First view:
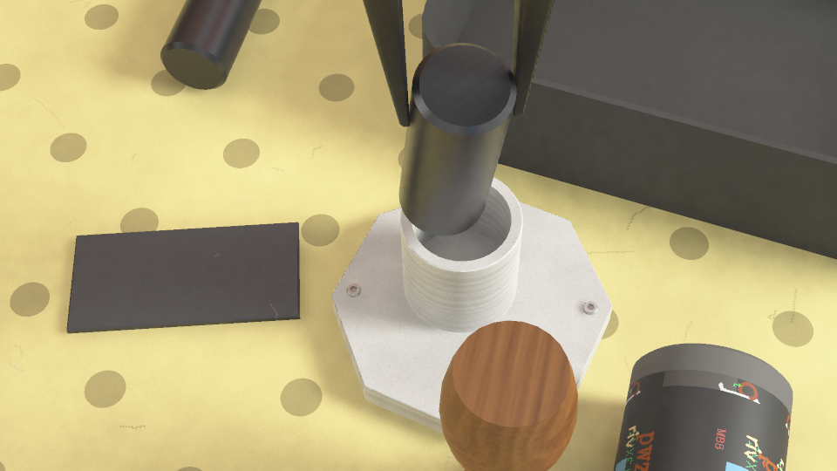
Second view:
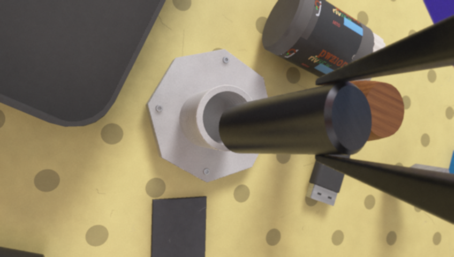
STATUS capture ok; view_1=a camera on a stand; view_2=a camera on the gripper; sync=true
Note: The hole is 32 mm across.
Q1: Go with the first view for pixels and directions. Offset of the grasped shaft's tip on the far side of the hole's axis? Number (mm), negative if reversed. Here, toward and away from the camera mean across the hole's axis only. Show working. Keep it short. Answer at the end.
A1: The first view: tip at [442, 197], hole at [461, 218]
The second view: tip at [237, 128], hole at [228, 118]
Let g be the gap along the axis, d the offset away from the first view's camera, and s the offset to the right in the first view
s ≈ -6.2 mm
In the first view it looks 6.4 mm out along the axis: 0.55 g + 0.84 d + 0.01 s = 6.4
In the second view it looks 4.8 mm out along the axis: 0.39 g - 0.91 d + 0.16 s = 4.8
Solving: g = 13.0 mm, d = -0.8 mm
Final answer: -0.8
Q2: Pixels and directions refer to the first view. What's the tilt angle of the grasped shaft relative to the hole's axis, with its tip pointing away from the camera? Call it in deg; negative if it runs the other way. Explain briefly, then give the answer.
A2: Tip at [442, 197]
50 mm back along its center line: [457, 124]
If it were straight, that would be at [441, 95]
The difference has a component of 26.1 px toward the camera
At about 2.87 px/mm, that's 26.1 / 2.87 = 9.1 mm
Its back end leans asin(9.1 / 50) = 10° that way, so its tip points away from the camera
Final answer: 10
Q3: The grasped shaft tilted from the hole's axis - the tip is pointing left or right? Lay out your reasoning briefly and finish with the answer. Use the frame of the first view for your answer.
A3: Tip at [442, 197]
50 mm back along its center line: [457, 124]
If it were straight, that would be at [441, 95]
The difference has a component of 15.5 px right
At about 3.63 px/mm, that's 15.5 / 3.63 = 4.3 mm
Its back end leans asin(4.3 / 50) = 5° that way, so its tip points left
Final answer: Left
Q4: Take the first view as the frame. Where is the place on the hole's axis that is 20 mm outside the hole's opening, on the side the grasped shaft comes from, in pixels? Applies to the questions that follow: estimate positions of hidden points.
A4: [462, 182]
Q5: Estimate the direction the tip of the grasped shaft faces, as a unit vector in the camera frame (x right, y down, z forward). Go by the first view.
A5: [-0.06, 0.37, 0.93]
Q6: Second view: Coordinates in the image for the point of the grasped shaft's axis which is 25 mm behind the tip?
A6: [267, 125]
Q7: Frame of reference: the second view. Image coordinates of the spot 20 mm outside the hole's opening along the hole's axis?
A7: [242, 117]
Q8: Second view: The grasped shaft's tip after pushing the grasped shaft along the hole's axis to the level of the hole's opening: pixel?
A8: [228, 128]
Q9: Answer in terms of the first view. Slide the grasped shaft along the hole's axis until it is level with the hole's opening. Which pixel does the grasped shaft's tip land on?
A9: [442, 220]
